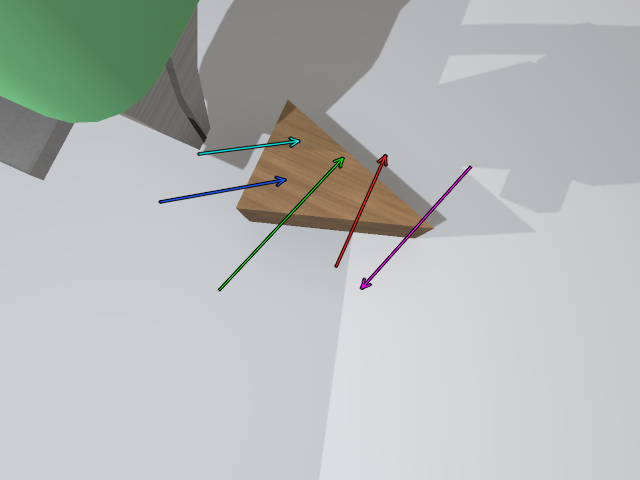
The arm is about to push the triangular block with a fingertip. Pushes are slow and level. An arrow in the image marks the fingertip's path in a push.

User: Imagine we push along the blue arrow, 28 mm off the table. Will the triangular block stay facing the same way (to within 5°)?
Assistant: Yes.
